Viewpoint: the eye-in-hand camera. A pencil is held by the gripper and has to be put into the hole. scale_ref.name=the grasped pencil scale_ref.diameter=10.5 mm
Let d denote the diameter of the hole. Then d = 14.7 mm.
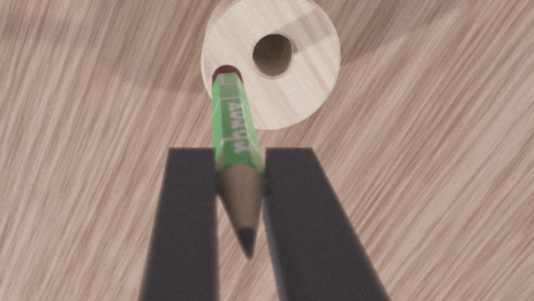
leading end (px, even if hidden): (226,79)
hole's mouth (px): (273,55)
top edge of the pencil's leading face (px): (227,66)
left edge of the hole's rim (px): (252,55)
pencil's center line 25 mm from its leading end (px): (229,98)
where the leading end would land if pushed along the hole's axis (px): (226,74)
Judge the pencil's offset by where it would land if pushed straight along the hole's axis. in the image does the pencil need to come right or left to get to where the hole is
right
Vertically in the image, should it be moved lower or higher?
Higher
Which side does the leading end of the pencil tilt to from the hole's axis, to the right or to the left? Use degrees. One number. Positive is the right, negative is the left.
-1
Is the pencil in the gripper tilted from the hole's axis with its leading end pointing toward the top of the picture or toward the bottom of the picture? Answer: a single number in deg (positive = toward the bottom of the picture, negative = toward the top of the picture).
0
